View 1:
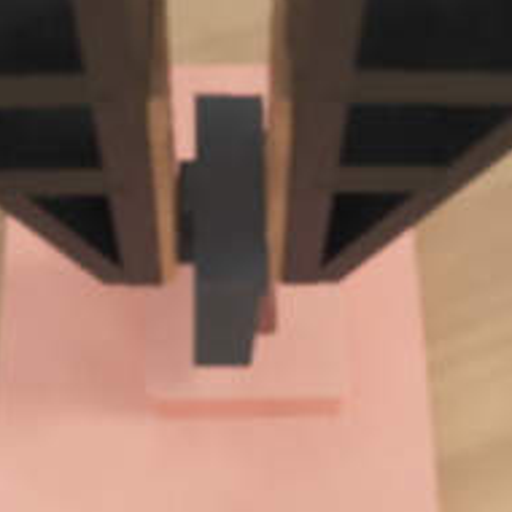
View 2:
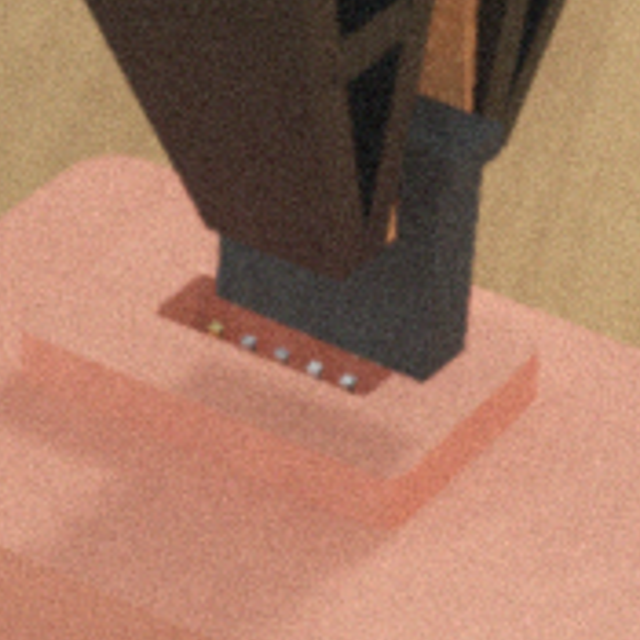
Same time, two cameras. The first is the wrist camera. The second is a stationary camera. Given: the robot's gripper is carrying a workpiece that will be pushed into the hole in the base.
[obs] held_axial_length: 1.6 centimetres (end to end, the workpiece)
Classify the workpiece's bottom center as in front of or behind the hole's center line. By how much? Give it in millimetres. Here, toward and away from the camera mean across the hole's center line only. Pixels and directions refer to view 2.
in front, 5 mm
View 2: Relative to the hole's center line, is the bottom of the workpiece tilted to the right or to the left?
left
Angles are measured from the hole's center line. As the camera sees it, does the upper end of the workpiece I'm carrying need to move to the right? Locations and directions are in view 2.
No
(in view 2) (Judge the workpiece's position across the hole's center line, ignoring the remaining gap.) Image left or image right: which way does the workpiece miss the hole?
Image right
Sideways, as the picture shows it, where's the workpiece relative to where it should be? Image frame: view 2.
Too far right
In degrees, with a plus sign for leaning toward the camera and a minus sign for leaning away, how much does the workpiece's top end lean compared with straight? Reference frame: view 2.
-2°
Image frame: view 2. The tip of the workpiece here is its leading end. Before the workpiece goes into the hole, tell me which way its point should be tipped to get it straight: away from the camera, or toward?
Away
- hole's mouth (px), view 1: (244, 257)
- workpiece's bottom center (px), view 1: (221, 288)
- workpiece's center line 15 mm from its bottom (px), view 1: (230, 191)
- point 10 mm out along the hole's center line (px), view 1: (245, 195)
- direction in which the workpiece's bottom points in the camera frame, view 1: [-0.02, 0.43, 0.90]
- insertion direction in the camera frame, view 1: [0.03, 0.45, 0.89]
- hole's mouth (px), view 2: (281, 334)
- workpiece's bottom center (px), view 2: (339, 325)
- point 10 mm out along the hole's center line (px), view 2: (283, 201)
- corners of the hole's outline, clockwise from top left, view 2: (150, 312), (202, 271), (414, 355), (364, 399)
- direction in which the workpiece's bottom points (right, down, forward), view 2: [-0.12, 0.85, 0.51]
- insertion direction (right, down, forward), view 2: [-0.08, 0.84, 0.54]
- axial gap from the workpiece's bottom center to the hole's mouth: 4 mm
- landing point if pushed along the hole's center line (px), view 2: (338, 380)
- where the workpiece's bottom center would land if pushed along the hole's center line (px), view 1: (221, 311)
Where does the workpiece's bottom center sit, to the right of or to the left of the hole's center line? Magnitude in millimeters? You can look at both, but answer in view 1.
left, 2 mm
